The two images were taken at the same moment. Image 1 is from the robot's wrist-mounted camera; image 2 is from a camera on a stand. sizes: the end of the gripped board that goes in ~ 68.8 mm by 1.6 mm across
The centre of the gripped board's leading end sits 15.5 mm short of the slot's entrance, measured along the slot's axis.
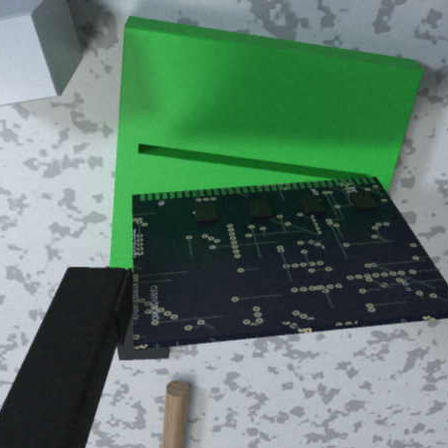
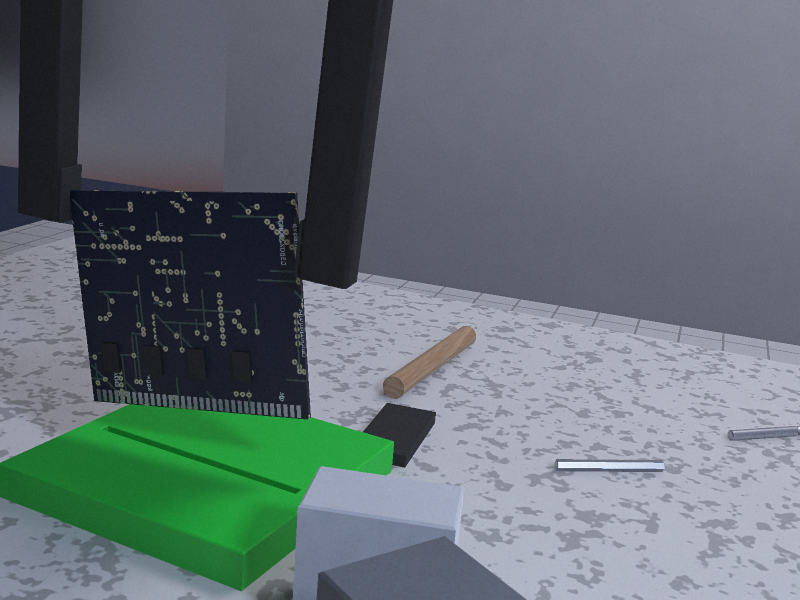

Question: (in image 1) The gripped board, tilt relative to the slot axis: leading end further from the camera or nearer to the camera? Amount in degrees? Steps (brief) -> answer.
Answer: Leading end at (256,187)
50 mm back along its center line: (292,293)
If it were straight, that would be at (264,294)
The difference has a component of 2.5 px further from the camera
At about 3.69 px/mm, that's 2.5 / 3.69 = 0.7 mm
Its back end leans asin(0.7 / 50) = 1° that way, so its leading end points nearer to the camera
Final answer: Nearer, 1°
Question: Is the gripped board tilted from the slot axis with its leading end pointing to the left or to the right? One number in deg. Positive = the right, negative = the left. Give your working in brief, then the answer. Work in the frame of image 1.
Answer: Leading end at (256,187)
50 mm back along its center line: (292,293)
If it were straight, that would be at (264,294)
The difference has a component of 28.2 px to the right
At about 4.58 px/mm, that's 28.2 / 4.58 = 6.2 mm
Its back end leans asin(6.2 / 50) = 7° that way, so its leading end points to the left
Final answer: -7
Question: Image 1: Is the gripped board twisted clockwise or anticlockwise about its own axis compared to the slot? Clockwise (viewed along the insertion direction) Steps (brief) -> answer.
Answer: Across its leading end, its midline runs from (137,196) to (371,179)
Matched to the slot, that would run from (136,178) to (368,195)
So it's rolled about 9° anticlockwise
Final answer: Anticlockwise
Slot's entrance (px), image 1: (256,164)
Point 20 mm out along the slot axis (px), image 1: (259,196)
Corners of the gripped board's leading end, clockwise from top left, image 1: (136,193), (371,176), (371,181), (137,199)
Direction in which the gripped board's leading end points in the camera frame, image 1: [-0.15, -0.53, 0.84]
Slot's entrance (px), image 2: (196,457)
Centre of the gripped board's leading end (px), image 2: (198,409)
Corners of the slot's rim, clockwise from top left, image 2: (101,428), (108,425), (301,489), (295,493)
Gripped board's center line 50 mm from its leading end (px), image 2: (183,237)
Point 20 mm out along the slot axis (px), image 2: (198,394)
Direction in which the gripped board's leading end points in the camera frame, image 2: [0.03, 0.97, 0.26]
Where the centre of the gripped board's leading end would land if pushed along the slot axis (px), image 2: (197,458)
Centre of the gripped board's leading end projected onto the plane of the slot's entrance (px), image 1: (255,163)
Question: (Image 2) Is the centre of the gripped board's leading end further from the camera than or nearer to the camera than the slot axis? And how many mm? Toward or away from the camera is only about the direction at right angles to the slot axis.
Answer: Nearer, 0.5 mm
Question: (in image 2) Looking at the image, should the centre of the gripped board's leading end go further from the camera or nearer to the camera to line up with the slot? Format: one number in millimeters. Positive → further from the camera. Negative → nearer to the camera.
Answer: 0.5
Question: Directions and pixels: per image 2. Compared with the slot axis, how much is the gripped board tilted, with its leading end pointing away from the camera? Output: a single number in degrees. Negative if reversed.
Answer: -4
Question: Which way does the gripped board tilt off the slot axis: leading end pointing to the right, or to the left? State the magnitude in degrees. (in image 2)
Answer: Right, 6°
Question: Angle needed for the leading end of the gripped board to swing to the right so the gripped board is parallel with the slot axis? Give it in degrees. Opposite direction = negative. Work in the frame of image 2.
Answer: -6
